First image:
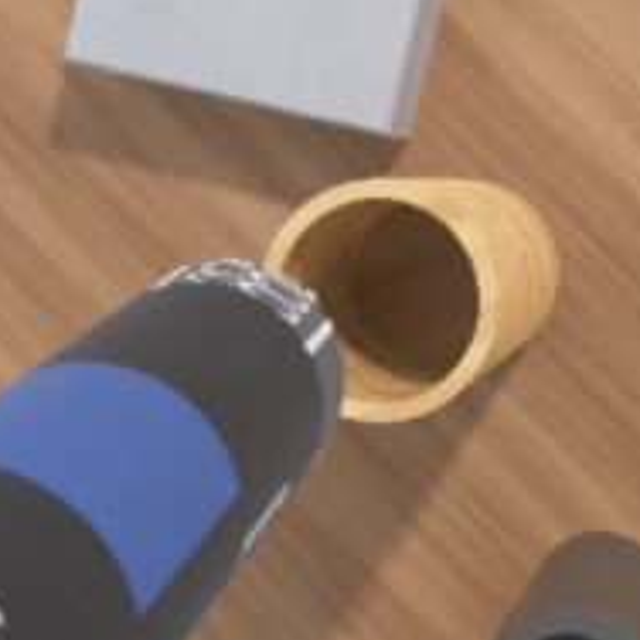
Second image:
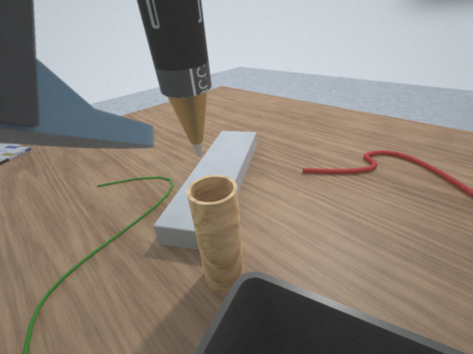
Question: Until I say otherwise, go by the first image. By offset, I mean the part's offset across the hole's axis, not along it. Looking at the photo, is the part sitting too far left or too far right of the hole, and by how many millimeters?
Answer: Too far left, 3.4 mm
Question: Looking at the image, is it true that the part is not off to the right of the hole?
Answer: Yes
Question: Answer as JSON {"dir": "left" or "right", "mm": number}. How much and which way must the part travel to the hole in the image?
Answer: {"dir": "right", "mm": 3.4}
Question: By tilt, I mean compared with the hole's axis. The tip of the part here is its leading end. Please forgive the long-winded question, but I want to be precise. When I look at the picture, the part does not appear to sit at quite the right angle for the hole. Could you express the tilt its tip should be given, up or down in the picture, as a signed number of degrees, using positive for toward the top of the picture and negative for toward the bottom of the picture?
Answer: -7.9°
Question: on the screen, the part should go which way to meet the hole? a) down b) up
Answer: a
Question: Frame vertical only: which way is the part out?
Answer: Toward the top
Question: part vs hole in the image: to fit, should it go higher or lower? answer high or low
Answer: low
